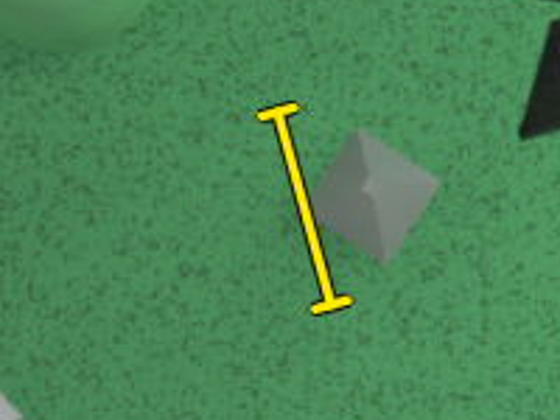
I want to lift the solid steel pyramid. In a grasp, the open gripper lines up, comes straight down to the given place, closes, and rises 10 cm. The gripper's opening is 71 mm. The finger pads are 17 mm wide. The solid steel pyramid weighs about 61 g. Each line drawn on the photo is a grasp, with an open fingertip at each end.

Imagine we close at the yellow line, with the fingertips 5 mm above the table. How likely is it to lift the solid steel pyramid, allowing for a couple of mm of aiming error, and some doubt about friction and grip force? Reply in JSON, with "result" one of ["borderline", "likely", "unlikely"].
{"result": "unlikely"}
